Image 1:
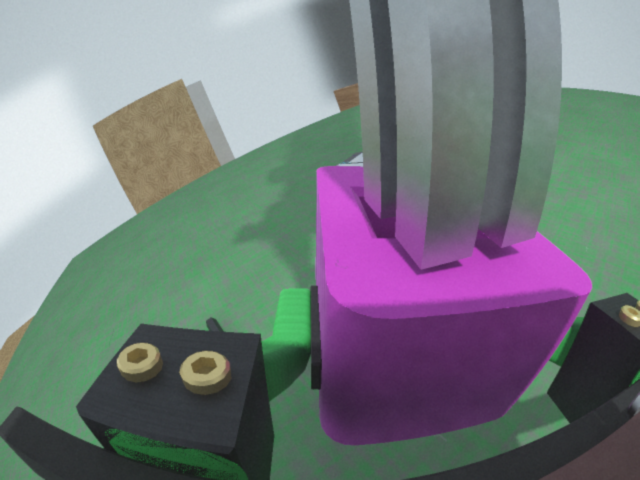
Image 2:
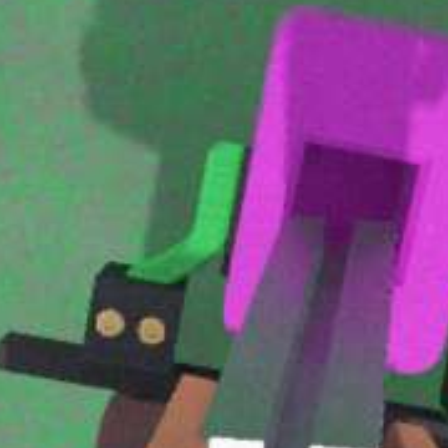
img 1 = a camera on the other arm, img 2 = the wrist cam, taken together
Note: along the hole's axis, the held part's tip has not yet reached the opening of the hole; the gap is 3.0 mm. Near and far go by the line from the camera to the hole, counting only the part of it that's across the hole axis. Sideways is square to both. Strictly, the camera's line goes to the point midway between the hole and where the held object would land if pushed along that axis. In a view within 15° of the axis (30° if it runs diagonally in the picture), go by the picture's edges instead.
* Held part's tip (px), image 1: [446, 216]
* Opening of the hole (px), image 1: [421, 208]
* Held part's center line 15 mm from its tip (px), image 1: [454, 116]
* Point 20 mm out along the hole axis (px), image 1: [434, 99]
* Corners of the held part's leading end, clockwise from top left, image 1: [364, 199], [460, 185], [534, 237], [420, 269]
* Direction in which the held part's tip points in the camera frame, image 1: [0.11, 0.85, 0.52]
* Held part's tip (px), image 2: [338, 271]
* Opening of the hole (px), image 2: [351, 211]
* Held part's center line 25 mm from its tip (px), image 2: [327, 323]
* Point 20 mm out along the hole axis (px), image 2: [359, 240]
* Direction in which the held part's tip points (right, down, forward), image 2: [0.11, -0.30, 0.95]
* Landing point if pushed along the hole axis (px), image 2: [337, 267]
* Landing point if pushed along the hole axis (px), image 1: [443, 234]
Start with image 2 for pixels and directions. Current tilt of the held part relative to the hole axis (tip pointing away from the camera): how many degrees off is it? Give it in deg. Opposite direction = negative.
-1
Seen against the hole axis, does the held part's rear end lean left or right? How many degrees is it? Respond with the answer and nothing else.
7° left
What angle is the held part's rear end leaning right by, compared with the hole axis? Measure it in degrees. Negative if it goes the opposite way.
-7
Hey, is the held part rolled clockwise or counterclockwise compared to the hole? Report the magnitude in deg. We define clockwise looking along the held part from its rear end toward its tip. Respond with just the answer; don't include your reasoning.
9° counterclockwise
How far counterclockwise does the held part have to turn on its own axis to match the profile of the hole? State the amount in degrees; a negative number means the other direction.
-9
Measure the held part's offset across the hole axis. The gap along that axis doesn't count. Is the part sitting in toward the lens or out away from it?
out
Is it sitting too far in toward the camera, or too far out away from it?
Too far out away from it
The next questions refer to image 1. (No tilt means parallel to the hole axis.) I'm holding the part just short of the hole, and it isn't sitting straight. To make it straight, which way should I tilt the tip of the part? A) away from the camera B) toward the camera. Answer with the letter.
B
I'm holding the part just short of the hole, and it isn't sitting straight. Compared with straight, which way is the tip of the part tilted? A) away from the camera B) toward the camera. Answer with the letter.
A
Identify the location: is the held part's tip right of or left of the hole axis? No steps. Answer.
Right
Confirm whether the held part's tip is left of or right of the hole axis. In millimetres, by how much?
4.5 mm right
